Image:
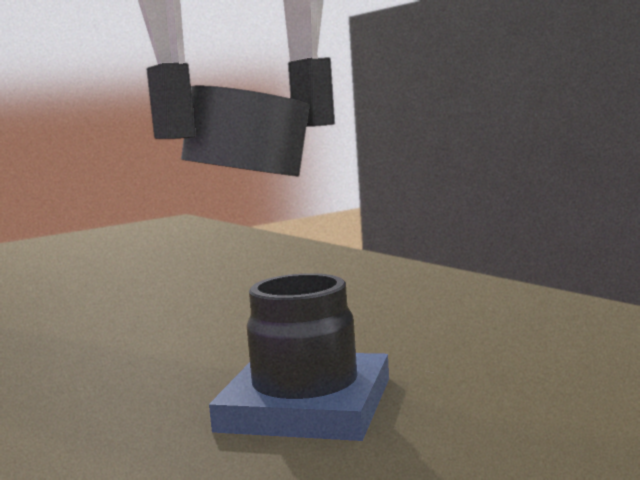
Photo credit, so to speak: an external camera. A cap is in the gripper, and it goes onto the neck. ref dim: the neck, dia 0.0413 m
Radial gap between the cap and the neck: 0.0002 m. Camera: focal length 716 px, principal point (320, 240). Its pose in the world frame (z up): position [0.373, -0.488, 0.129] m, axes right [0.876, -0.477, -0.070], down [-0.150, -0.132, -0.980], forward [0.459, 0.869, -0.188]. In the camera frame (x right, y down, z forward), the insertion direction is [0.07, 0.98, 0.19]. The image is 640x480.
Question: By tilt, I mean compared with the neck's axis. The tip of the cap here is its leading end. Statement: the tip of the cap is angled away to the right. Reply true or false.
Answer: false
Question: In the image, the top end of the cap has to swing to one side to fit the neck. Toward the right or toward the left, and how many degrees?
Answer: Toward the left, 12.7°
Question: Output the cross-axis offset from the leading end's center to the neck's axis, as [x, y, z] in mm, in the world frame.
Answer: [22.8, 4.7, 0.0]
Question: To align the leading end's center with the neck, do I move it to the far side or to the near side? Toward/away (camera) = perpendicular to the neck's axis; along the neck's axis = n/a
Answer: far side
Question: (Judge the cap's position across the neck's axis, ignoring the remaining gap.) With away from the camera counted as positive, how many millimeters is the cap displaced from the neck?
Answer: -14 mm
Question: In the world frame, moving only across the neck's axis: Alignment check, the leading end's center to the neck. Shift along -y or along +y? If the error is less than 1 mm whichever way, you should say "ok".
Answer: +y
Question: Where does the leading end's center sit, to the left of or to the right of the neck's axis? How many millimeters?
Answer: 19 mm left
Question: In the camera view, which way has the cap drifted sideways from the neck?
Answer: To the left
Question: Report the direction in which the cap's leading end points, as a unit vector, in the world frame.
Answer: [-0.23, 0.01, -0.97]
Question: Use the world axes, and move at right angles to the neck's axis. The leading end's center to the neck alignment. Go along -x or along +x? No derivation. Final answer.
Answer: +x
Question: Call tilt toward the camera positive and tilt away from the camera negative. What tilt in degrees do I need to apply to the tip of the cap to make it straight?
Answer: -4.7°
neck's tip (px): (297, 284)
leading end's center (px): (240, 168)
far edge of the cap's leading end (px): (241, 168)
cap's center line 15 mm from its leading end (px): (245, 130)
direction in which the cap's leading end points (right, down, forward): [-0.14, 0.99, 0.09]
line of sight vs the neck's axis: 75.8°
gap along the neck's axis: 52 mm
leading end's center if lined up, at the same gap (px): (287, 162)
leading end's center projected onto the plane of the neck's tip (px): (252, 296)
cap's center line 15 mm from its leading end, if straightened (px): (237, 129)
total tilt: 13.5°
